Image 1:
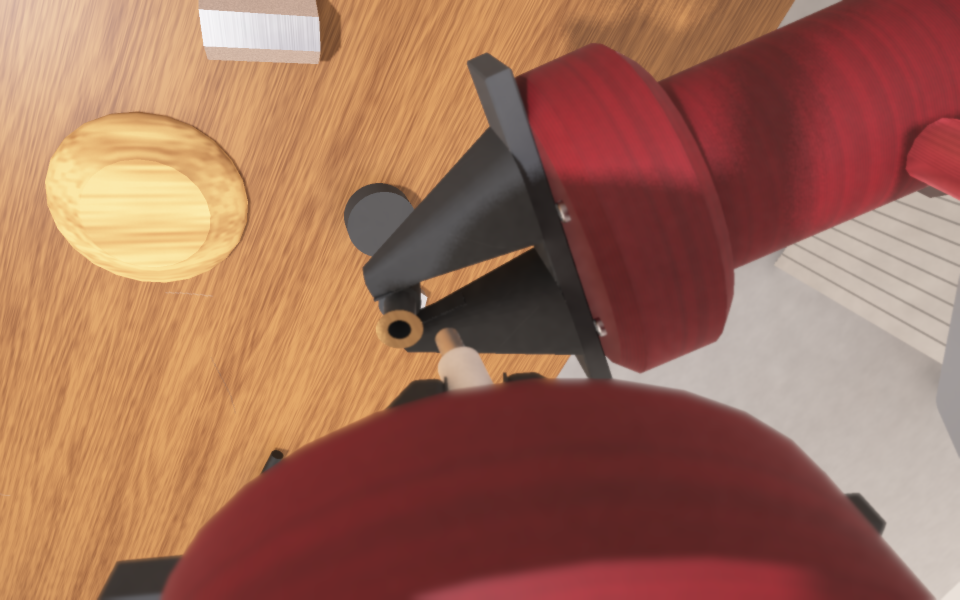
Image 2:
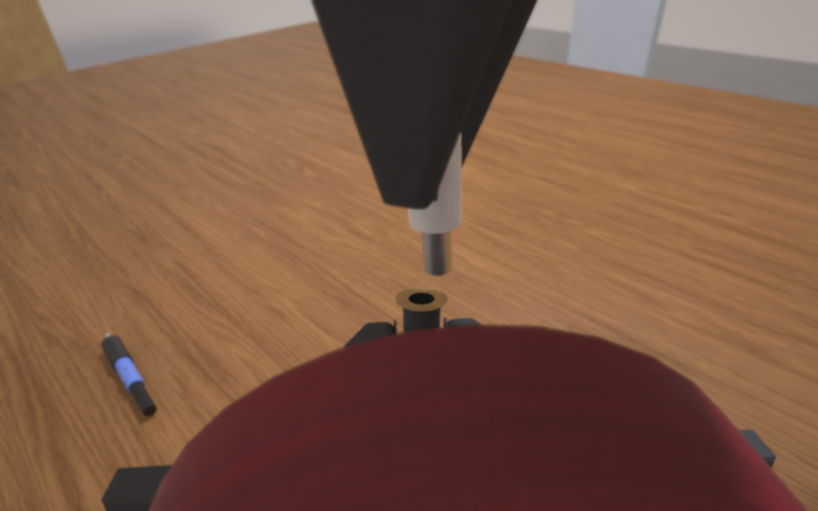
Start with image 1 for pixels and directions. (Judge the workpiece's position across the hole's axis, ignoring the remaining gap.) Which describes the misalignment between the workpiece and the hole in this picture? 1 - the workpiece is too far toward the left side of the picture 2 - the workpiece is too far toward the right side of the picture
2
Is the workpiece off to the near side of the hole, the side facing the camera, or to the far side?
near
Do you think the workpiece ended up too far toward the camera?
Yes
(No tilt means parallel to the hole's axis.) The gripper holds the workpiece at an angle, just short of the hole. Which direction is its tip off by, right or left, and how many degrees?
Left, 11.2 degrees
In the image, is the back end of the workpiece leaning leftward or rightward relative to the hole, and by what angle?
Rightward, 11.2°
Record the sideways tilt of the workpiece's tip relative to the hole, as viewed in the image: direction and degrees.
Left, 11.2°
